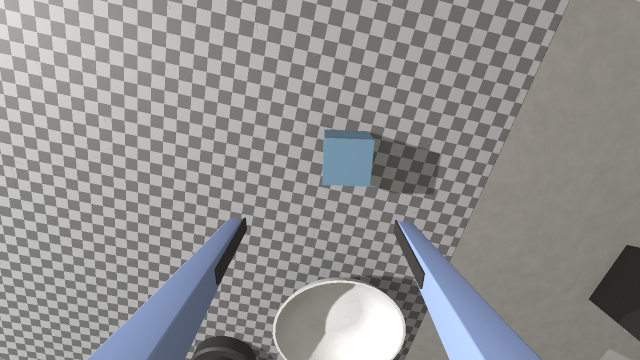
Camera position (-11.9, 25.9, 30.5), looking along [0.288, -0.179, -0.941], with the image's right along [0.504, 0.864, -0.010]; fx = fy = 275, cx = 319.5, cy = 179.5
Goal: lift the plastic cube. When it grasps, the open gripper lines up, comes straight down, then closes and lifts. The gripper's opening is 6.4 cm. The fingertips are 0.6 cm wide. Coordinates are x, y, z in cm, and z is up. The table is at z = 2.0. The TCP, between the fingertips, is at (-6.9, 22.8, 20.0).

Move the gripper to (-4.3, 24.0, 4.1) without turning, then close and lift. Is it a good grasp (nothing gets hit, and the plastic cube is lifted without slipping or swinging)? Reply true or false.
true

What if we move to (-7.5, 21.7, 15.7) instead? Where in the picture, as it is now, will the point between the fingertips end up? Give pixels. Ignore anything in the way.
(298, 188)

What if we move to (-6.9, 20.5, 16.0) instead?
(285, 209)

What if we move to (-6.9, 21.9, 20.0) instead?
(301, 234)

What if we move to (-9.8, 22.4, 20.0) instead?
(275, 174)

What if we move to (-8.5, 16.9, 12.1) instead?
(238, 190)

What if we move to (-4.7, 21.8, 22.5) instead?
(326, 316)

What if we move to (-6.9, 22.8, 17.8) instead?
(320, 204)

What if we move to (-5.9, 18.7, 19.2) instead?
(259, 269)
